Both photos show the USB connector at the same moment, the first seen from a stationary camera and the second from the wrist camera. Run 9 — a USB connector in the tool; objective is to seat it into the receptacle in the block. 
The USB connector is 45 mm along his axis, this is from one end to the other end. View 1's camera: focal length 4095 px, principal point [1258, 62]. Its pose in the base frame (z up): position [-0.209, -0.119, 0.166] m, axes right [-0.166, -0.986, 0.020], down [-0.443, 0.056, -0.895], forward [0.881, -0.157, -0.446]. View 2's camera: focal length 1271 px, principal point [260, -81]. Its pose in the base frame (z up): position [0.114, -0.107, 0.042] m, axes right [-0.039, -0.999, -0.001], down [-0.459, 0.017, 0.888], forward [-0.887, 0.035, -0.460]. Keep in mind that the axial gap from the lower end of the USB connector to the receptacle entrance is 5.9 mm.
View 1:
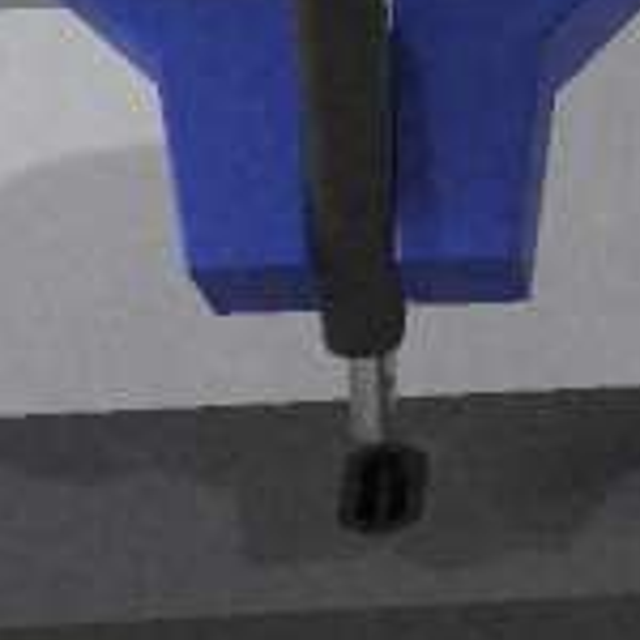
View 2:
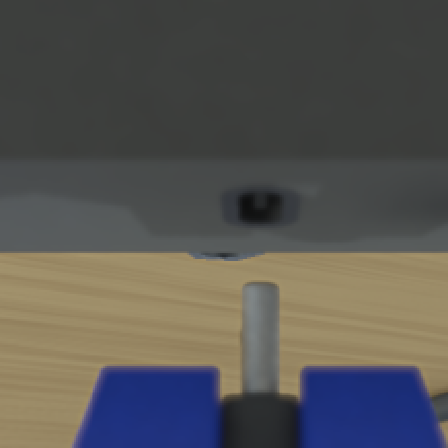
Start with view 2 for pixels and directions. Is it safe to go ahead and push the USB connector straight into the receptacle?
Yes. It's lined up and straight, so slide it straight in.
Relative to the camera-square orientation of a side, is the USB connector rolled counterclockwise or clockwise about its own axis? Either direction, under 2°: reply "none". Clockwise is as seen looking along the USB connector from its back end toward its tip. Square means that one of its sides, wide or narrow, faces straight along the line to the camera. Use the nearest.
none
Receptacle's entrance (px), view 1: [383, 487]
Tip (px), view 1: [375, 411]
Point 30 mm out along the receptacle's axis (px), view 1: [346, 80]
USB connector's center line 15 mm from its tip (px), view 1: [358, 209]
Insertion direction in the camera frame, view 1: [-0.02, 0.89, 0.45]
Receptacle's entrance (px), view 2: [260, 207]
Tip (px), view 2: [260, 293]
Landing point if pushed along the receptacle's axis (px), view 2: [260, 208]
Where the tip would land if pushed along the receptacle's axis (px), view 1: [382, 488]
